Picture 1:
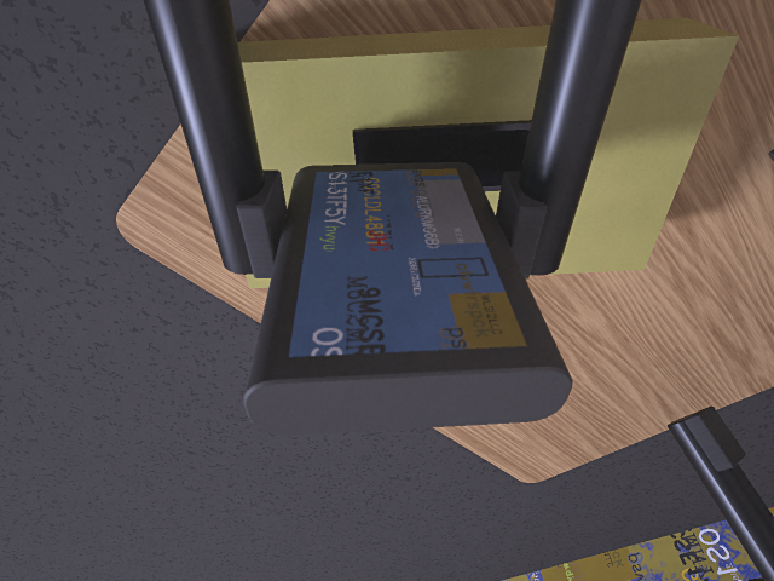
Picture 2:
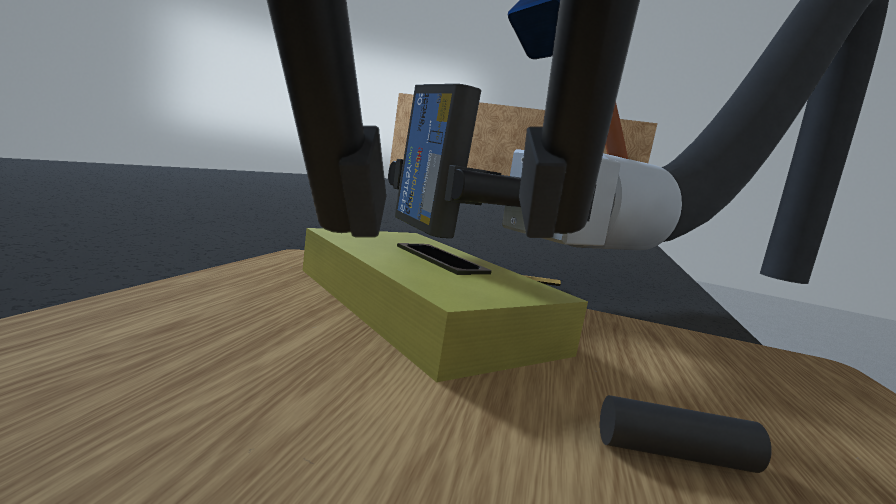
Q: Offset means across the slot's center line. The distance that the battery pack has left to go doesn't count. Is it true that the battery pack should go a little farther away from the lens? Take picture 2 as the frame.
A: No

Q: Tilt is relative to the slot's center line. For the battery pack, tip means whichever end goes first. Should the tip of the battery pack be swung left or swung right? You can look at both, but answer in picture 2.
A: It should be swung right.

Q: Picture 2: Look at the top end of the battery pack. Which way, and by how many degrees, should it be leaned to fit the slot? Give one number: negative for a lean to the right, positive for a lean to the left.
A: +2°

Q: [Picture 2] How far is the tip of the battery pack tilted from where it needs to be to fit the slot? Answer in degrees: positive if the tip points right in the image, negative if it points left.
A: -2°

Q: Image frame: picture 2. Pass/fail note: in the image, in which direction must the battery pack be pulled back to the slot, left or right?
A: Right

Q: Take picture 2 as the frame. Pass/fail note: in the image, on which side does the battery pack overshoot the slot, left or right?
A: Left

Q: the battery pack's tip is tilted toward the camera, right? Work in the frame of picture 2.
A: no

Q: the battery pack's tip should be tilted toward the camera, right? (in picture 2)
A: yes

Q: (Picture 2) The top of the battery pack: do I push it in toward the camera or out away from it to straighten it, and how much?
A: Out away from the camera, 2 degrees
